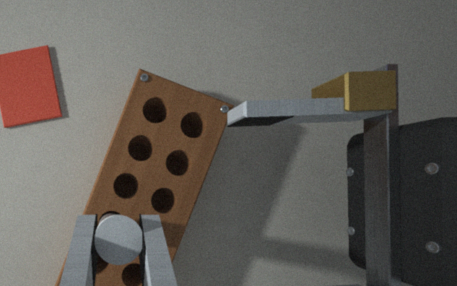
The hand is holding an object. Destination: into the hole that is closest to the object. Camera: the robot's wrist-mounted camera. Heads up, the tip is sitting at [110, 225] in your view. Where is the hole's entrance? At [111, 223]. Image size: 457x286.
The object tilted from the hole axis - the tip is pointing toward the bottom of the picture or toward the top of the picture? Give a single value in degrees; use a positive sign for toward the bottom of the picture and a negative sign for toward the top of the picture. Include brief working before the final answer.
Tip at [110, 225]
50 mm back along its center line: [116, 235]
If it were straight, that would be at [107, 242]
The difference has a component of 7.1 px toward the top of the picture
At about 2.33 px/mm, that's 7.1 / 2.33 = 3.0 mm
Its back end leans asin(3.0 / 50) = 3° that way, so its tip points toward the bottom of the picture
Final answer: 3
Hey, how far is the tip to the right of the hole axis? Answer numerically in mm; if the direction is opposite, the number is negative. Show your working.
Tip at [110, 225], hole at [111, 223]
Gap along the axis ≈ 9.0 mm
Pushed straight in, it lands at [111, 223]
Its miss has a component of 0.3 px to the left
Scale that way ≈ 1.53 px/mm
Offset = 0.3 / 1.53 = 0.2 mm
Final answer: -0.2
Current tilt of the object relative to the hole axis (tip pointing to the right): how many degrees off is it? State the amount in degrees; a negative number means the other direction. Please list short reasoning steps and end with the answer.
Tip at [110, 225]
50 mm back along its center line: [116, 235]
If it were straight, that would be at [107, 242]
The difference has a component of 8.7 px to the right
At about 2.33 px/mm, that's 8.7 / 2.33 = 3.7 mm
Its back end leans asin(3.7 / 50) = 4° that way, so its tip points to the left
Final answer: -4
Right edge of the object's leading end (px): [121, 225]
